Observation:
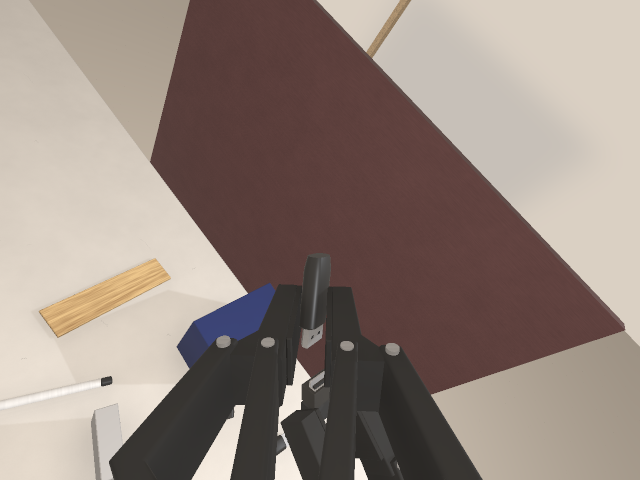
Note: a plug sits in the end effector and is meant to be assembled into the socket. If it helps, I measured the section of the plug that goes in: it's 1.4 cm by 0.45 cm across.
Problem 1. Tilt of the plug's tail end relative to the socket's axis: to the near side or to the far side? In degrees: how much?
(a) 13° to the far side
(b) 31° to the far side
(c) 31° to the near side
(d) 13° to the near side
a
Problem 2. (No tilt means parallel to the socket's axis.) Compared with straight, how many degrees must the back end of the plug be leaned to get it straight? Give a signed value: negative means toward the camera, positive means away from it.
-13°
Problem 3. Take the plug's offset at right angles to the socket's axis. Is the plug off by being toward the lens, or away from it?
Toward the lens, 5.3 mm.
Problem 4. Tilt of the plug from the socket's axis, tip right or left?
left
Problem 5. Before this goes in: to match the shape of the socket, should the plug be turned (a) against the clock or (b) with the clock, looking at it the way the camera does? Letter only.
b
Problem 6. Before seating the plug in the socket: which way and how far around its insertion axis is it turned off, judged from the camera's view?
counterclockwise 16°
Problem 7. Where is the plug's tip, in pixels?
(310, 342)
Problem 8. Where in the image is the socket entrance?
(321, 379)
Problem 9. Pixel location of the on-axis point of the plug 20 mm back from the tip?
(314, 301)
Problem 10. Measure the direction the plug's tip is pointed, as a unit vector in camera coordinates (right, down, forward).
[-0.10, 0.99, 0.13]
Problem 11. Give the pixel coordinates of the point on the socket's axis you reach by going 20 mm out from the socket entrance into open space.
(322, 347)
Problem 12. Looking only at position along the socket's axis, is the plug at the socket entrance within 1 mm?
no
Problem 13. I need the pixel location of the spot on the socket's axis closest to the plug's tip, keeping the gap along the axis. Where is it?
(322, 335)
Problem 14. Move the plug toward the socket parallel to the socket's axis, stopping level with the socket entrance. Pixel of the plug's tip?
(310, 387)
